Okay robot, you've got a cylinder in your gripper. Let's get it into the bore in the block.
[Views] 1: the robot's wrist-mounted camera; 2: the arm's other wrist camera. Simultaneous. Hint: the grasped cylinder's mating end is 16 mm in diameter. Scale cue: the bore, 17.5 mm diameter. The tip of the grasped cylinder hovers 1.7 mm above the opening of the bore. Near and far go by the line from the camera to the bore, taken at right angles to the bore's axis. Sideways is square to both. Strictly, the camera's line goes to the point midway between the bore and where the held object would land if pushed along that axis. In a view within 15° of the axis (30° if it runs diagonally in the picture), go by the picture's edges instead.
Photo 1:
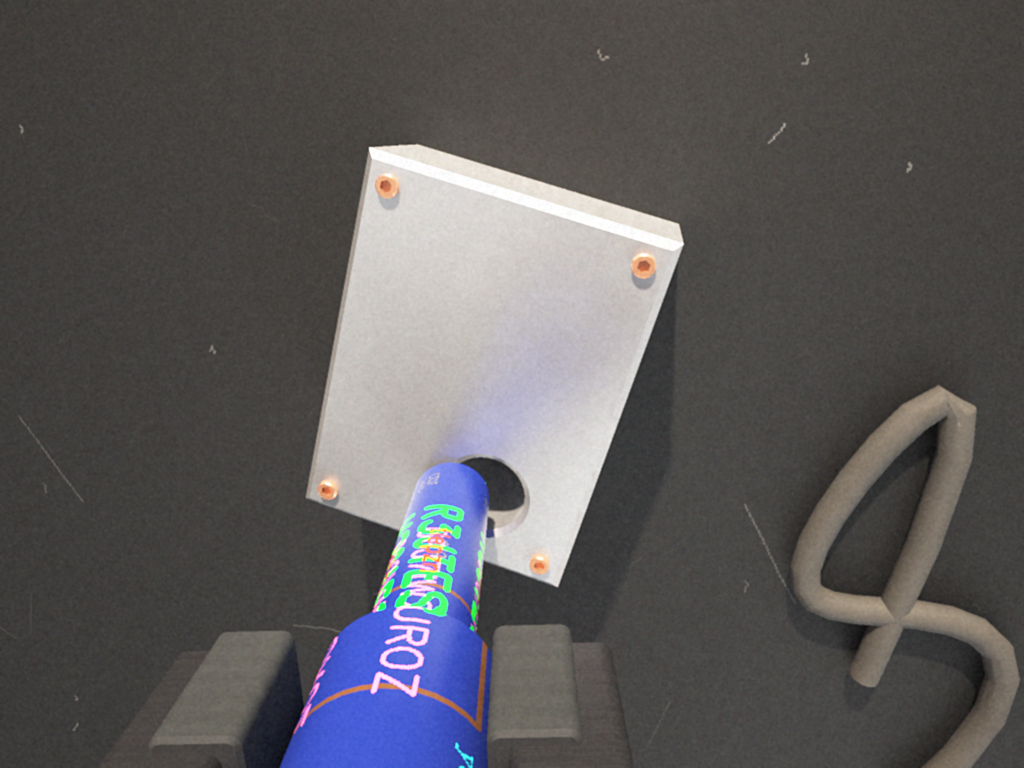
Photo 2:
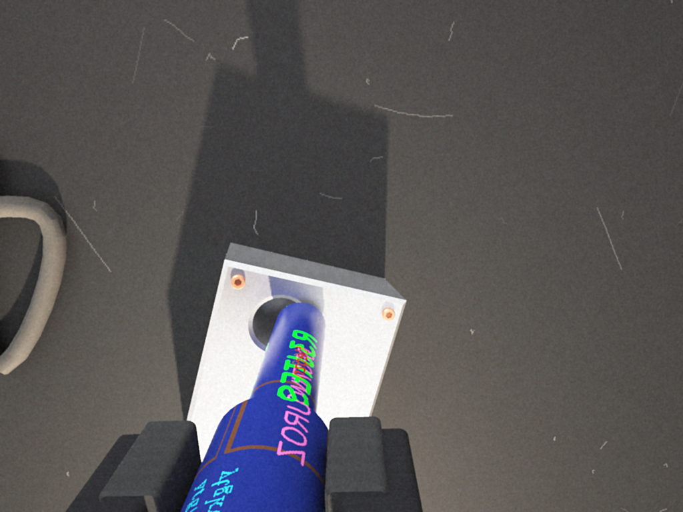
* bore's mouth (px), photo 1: (483, 496)
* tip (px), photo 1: (451, 497)
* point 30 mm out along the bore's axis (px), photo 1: (444, 579)
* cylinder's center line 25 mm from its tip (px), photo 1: (438, 557)
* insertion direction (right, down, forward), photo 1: [0.19, -0.33, 0.92]
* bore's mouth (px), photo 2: (279, 325)
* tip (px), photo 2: (301, 325)
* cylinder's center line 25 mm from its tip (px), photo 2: (292, 365)
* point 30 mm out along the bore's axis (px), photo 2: (284, 365)
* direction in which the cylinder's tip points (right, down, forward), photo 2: [0.01, -0.28, 0.96]
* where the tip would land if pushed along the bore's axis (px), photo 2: (300, 324)
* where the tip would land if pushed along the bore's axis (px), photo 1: (453, 493)
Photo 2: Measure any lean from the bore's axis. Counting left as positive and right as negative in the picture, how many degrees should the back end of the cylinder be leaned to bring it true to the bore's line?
-11°
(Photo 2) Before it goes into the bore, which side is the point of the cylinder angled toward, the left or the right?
It's angled toward the right.
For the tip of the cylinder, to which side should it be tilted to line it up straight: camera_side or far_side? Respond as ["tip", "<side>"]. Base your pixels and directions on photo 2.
["tip", "far_side"]
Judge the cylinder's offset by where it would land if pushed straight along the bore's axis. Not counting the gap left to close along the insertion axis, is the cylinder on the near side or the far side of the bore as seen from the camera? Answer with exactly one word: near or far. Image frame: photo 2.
far
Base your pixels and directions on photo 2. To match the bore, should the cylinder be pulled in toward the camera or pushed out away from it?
Pulled in
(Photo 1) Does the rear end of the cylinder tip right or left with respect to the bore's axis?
right
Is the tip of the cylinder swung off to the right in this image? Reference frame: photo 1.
No.
